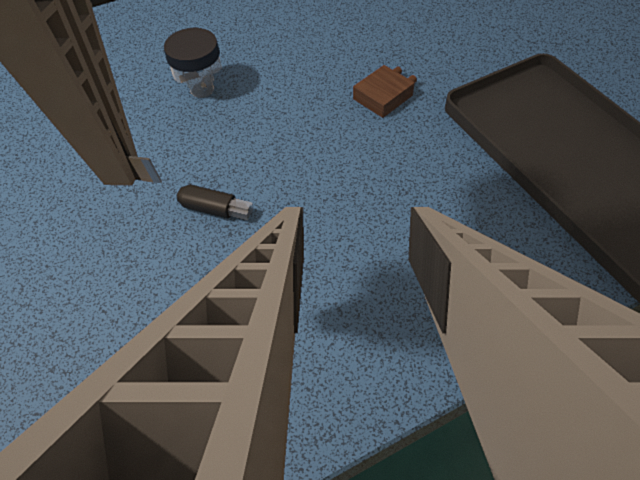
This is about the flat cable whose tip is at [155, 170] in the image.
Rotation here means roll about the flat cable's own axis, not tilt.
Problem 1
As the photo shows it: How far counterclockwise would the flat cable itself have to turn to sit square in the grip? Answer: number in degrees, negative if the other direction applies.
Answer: -5
